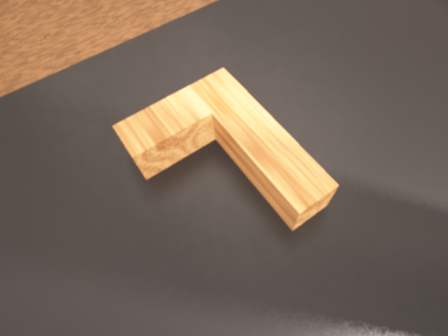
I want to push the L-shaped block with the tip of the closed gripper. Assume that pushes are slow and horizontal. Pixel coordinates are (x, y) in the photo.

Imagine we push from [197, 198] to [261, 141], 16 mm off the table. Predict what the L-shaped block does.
It slides, and turns counterclockwise by about 20° (seen from above).
